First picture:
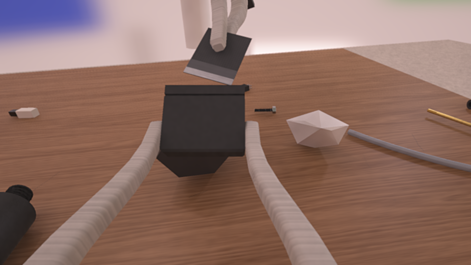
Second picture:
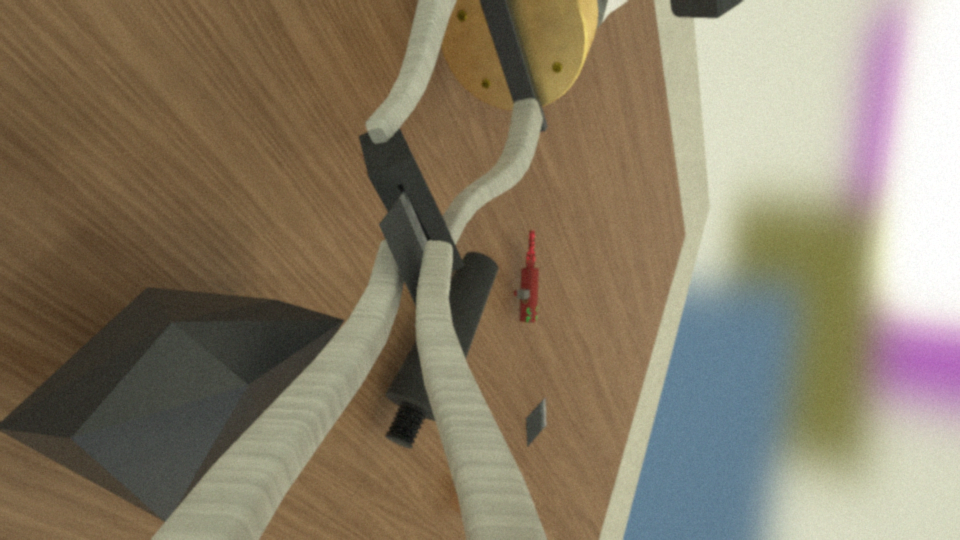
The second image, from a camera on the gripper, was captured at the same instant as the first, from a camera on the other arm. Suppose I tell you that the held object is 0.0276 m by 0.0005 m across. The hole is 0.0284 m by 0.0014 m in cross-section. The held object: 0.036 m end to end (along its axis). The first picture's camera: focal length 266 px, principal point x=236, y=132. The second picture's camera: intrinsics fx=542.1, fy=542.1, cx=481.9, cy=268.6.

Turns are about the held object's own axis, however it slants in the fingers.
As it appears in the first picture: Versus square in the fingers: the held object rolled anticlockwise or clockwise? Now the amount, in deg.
clockwise, 23 deg
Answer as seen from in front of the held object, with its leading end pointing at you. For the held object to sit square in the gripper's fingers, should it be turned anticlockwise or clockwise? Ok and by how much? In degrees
anticlockwise, 23 deg
